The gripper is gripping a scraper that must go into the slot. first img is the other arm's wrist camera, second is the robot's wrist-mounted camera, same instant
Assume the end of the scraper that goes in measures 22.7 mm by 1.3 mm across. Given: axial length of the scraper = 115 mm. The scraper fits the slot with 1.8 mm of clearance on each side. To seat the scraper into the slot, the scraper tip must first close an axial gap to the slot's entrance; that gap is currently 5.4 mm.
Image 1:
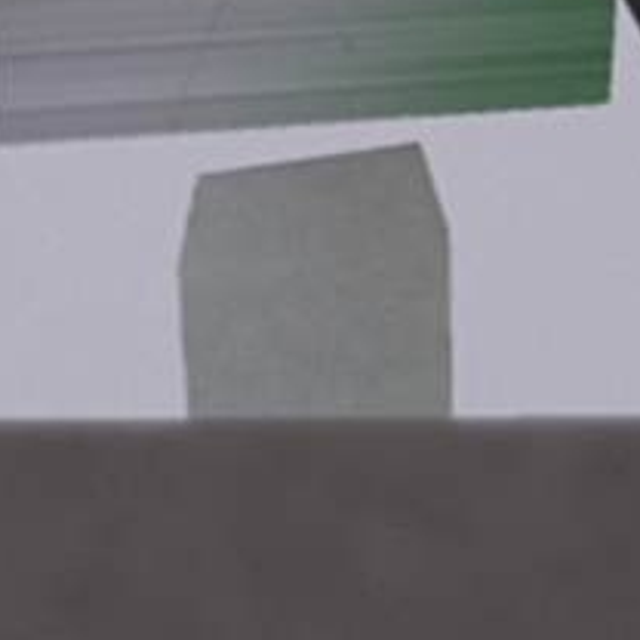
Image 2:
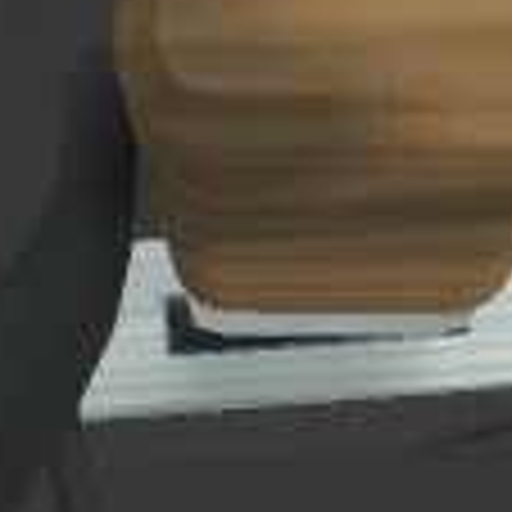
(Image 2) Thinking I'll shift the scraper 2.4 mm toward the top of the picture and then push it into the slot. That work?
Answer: No. Swing the scraper's back end 2° right and 2° toward the top of the picture, pivoting on its tip. Roll it 5° counterclockwise, as seen from its back end. Then make that move, and guide it straight in.
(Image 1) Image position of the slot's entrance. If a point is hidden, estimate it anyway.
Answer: (313, 84)
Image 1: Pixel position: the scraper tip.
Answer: (310, 159)
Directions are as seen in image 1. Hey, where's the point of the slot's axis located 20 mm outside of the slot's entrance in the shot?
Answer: (311, 303)
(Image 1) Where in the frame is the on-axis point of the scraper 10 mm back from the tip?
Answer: (315, 271)
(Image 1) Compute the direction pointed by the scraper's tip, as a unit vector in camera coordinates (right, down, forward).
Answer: [-0.06, -0.95, -0.30]
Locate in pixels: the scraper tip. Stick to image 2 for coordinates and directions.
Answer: (328, 330)
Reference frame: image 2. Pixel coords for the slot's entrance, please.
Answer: (315, 314)
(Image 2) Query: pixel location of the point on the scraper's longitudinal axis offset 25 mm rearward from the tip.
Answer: (333, 291)
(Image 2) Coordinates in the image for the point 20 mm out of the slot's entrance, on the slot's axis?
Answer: (327, 273)
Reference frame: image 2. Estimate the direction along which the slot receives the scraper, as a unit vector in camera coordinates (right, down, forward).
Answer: [-0.01, 0.21, 0.98]
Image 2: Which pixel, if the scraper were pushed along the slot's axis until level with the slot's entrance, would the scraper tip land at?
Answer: (325, 340)
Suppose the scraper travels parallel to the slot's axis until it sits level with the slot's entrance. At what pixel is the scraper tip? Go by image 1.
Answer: (310, 97)
